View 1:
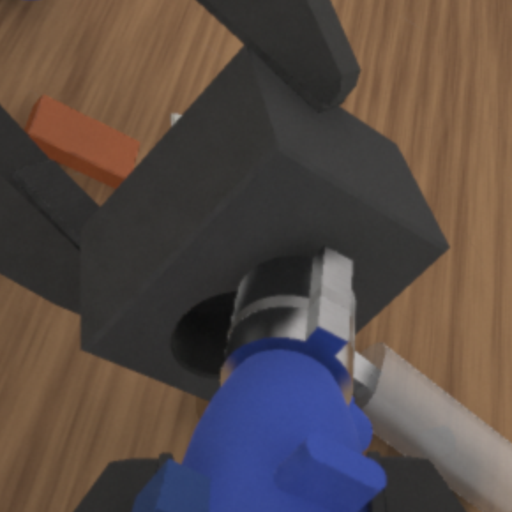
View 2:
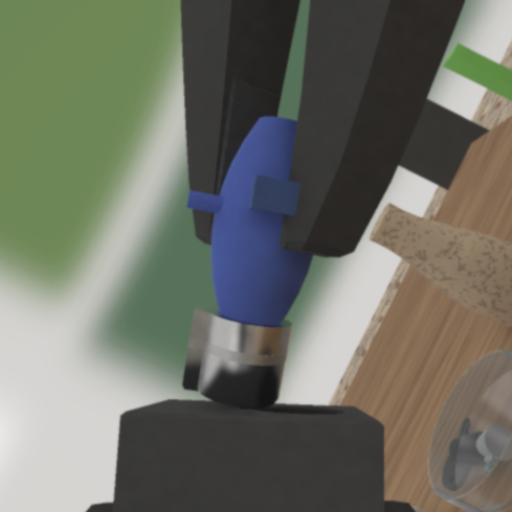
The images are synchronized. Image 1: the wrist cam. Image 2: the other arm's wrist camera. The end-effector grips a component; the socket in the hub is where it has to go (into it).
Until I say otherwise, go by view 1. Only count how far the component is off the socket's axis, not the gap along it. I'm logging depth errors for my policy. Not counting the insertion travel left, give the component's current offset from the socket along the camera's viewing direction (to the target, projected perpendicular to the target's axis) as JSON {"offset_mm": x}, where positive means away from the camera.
{"offset_mm": -7.8}

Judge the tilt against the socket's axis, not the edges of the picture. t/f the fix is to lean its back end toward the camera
false

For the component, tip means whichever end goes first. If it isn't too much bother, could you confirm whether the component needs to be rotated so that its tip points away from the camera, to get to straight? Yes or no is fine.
No

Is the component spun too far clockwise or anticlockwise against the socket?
anticlockwise

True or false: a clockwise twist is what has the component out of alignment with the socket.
False

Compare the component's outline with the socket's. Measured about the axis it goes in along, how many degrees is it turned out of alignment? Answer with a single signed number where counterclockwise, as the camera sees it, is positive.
+10 degrees

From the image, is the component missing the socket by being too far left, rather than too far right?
No

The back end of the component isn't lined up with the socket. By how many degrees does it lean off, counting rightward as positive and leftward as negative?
-16°

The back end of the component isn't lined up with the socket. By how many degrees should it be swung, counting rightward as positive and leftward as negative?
+16°
